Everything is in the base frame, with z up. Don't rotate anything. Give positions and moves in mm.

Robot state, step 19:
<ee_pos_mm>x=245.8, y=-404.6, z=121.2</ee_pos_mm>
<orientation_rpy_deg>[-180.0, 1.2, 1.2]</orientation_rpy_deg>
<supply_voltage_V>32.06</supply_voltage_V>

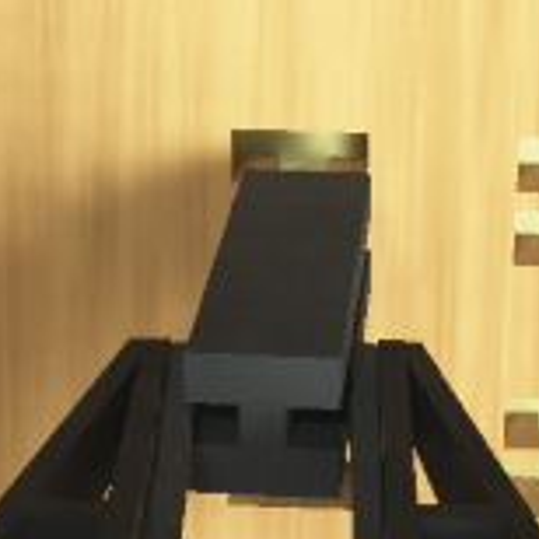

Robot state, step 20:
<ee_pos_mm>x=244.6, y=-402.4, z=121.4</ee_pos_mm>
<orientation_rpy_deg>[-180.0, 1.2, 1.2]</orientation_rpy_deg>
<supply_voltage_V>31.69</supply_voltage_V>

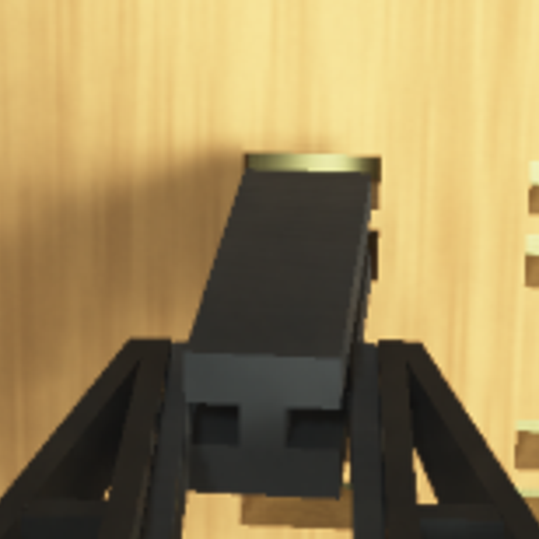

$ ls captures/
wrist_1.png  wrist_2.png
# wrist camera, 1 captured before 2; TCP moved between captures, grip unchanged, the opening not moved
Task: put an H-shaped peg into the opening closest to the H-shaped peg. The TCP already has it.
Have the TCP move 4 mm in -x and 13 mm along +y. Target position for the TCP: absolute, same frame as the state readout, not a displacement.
x=240.6, y=-389.4, z=121.4
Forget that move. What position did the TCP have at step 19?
x=245.8, y=-404.6, z=121.2
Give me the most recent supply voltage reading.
31.69 V
